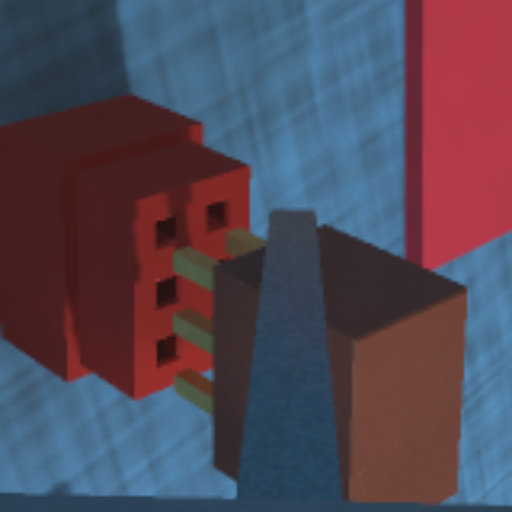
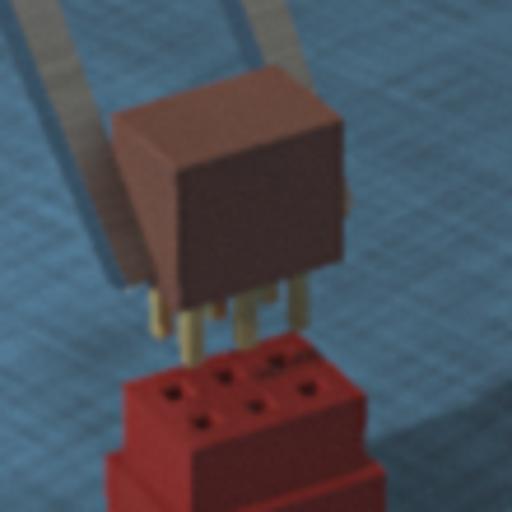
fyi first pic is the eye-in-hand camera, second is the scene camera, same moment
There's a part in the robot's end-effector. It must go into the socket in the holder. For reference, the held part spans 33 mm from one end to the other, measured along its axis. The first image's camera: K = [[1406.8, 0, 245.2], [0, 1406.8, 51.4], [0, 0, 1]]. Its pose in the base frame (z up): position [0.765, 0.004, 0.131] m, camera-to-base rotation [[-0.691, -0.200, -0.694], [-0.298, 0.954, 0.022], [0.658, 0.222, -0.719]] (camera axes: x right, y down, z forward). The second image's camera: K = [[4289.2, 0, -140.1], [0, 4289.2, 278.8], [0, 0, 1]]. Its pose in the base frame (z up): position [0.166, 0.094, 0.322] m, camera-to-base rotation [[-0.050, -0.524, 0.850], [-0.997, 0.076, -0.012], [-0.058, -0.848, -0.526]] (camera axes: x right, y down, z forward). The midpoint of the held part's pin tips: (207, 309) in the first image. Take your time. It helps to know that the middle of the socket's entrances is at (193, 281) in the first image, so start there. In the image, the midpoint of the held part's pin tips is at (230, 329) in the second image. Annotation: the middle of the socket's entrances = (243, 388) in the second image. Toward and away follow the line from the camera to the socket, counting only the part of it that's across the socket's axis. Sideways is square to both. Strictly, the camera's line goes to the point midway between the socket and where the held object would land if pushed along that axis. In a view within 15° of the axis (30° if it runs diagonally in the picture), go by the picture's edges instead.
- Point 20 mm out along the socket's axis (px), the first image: (302, 340)
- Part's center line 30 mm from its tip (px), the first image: (389, 410)
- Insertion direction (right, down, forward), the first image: [-0.66, -0.22, 0.72]
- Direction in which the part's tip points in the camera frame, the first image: [-0.66, -0.22, 0.72]
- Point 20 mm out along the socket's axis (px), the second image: (242, 260)
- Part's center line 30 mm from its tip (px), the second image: (227, 134)
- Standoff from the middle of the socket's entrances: 7.2 mm
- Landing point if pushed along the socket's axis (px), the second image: (231, 375)
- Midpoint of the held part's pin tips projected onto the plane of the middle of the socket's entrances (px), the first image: (170, 288)

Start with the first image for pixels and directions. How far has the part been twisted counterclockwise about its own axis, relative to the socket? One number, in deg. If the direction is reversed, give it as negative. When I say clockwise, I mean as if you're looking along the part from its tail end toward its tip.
1

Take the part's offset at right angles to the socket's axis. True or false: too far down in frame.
True

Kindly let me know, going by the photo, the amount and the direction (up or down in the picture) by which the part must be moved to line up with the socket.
Up, 2.1 mm

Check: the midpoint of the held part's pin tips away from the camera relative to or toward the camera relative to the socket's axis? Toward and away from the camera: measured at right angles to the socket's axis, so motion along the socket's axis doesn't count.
Toward

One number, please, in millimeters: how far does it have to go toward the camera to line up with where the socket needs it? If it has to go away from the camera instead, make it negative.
-3.0 mm

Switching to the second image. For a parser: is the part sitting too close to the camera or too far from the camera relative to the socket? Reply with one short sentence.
It is too far from the camera.

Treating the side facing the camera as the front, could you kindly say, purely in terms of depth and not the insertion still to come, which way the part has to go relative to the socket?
Toward the front
